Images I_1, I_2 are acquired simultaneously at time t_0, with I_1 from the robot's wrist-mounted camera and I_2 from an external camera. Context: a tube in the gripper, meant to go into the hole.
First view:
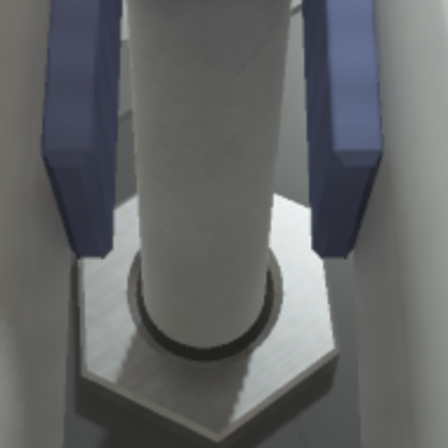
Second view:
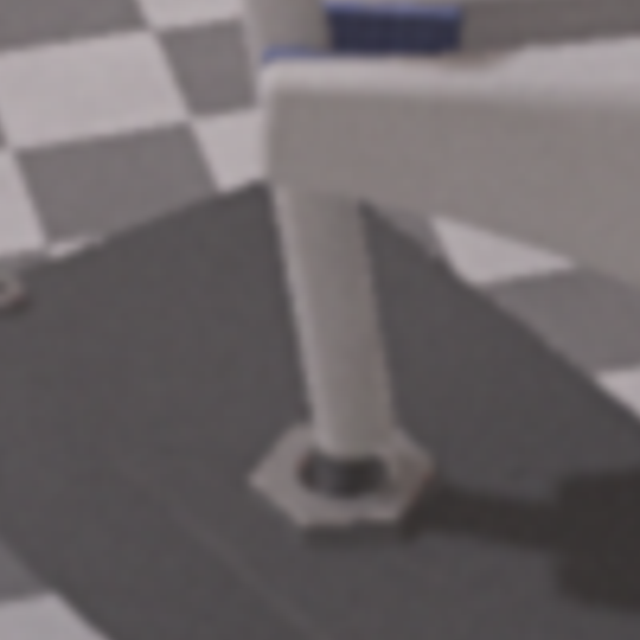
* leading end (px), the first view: [203, 287]
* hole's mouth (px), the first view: [205, 288]
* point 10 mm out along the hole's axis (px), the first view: [204, 236]
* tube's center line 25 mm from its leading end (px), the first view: [207, 88]
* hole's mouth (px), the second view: [344, 468]
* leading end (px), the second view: [357, 435]
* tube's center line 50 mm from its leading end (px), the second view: [288, 36]
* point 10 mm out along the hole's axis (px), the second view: [341, 393]
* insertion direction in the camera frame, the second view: [0.02, 0.75, 0.66]
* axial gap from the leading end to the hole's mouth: 4.4 mm
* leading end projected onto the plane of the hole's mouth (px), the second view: [358, 468]
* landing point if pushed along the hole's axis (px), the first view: [204, 309]
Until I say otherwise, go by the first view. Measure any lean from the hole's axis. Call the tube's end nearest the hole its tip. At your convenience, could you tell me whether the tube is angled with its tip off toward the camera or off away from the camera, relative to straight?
Toward
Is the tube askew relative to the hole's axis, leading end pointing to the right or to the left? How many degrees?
left, 1°
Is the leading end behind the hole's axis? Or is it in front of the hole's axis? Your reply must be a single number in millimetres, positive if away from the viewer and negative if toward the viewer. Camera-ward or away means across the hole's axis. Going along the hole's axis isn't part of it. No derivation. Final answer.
-1.5
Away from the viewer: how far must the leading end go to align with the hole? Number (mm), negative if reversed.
+1.5
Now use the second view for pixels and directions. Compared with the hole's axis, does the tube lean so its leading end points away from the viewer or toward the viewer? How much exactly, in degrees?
toward, 1°
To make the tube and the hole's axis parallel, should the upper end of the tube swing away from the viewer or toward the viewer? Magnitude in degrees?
toward, 1°
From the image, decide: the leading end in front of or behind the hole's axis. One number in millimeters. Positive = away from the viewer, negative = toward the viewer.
-0.1
